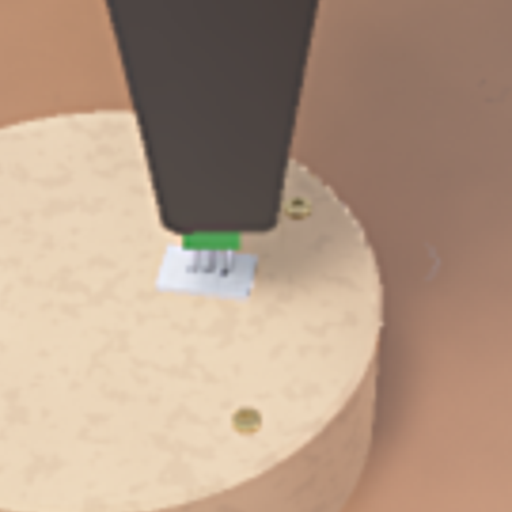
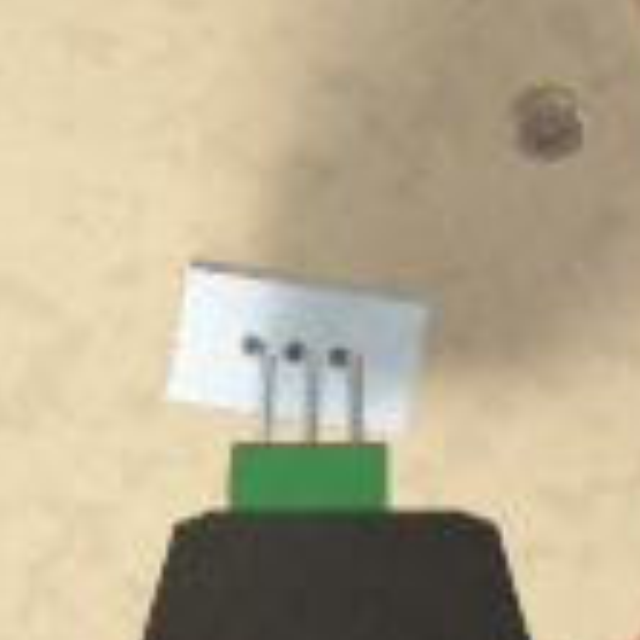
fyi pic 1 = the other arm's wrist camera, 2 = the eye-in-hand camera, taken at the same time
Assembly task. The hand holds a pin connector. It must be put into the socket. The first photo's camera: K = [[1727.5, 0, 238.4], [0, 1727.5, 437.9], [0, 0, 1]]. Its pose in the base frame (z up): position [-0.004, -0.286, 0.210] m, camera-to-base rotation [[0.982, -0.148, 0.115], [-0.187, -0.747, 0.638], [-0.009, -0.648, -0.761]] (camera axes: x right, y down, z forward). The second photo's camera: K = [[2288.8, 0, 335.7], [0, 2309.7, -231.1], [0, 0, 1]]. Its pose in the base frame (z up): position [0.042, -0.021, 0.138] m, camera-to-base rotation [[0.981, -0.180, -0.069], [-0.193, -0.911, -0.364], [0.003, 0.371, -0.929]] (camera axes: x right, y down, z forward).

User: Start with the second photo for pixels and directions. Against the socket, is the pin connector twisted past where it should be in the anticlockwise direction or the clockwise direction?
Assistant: anticlockwise
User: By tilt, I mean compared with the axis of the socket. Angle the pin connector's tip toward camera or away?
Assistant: away
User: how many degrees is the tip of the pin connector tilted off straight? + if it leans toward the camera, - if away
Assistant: +11.5°
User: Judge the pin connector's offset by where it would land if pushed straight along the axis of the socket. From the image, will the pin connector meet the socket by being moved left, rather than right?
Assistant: Yes
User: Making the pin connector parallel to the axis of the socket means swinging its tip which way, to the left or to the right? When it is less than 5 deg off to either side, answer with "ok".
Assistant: ok
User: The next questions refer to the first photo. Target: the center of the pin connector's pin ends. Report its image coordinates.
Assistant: [212, 270]
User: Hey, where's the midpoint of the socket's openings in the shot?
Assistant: [207, 270]
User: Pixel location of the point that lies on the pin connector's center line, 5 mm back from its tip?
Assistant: [211, 250]
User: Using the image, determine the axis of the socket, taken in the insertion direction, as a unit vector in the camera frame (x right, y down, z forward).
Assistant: [0.01, 0.65, 0.76]
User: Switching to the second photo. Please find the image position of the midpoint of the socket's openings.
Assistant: [296, 352]
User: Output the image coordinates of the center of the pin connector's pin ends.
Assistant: [310, 357]
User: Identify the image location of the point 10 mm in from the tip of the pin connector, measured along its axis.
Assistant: [309, 500]
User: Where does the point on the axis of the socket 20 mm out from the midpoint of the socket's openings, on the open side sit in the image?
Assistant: [291, 598]
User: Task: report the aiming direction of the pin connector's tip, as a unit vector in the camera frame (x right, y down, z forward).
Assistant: [0.00, -0.55, 0.84]
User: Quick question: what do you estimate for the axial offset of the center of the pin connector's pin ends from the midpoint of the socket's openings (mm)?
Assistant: 0.3
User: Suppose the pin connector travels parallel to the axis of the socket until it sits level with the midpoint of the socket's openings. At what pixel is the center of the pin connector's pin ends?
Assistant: [310, 355]
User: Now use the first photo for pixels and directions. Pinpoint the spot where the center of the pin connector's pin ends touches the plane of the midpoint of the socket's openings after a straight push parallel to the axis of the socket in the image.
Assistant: [212, 271]
